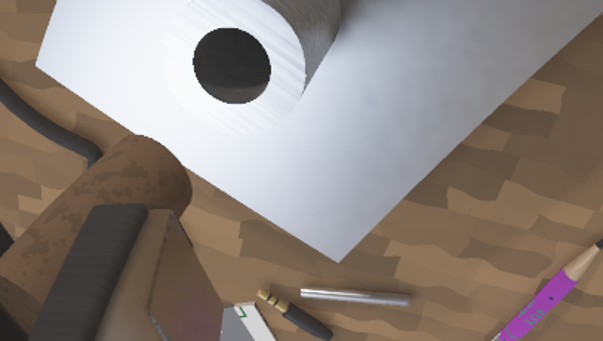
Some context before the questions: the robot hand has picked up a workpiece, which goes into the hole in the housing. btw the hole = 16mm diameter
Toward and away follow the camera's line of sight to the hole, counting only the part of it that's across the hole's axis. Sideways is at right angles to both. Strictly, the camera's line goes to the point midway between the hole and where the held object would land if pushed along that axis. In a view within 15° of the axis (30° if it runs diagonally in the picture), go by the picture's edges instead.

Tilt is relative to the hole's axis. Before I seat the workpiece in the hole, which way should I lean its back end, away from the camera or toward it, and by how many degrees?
Toward the camera, by 12 degrees.

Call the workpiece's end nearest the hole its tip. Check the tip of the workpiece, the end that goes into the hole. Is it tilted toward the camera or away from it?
Toward the camera

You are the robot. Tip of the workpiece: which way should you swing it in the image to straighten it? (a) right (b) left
b

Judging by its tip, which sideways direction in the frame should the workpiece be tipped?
Left

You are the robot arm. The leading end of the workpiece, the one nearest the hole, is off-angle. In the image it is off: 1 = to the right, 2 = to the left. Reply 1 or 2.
1

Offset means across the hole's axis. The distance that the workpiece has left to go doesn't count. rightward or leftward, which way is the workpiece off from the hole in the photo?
rightward
